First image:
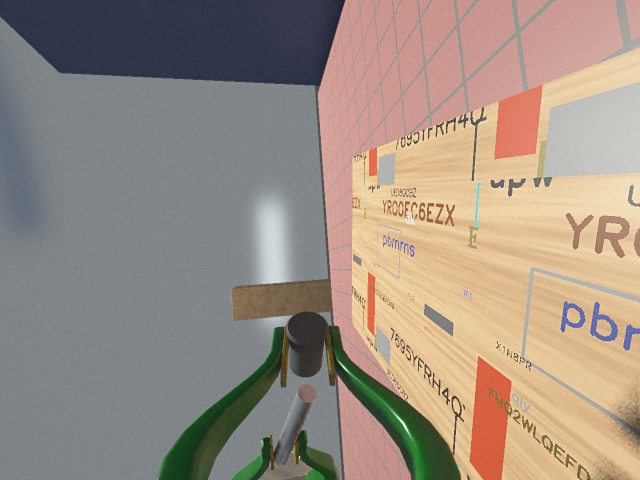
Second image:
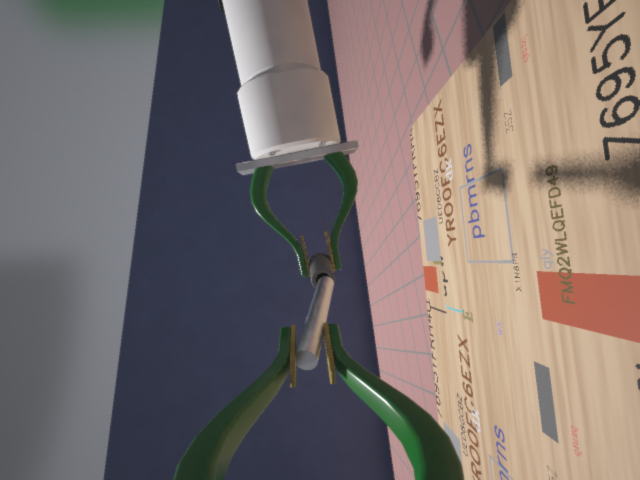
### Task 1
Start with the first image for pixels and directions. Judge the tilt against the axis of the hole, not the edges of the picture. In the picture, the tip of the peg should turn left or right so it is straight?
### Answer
left
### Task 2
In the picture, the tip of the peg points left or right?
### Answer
right
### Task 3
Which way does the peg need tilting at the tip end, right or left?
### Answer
Left
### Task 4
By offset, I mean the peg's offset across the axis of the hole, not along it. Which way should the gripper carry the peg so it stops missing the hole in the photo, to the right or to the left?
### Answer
It should carry it to the left.
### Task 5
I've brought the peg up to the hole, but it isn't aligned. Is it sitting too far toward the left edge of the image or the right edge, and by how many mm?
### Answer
The right edge, 1.8 mm
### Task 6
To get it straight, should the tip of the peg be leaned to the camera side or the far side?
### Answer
Lean it 3° to the camera side.
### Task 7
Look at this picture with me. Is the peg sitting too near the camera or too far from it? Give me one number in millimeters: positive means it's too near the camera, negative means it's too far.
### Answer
+5.9 mm
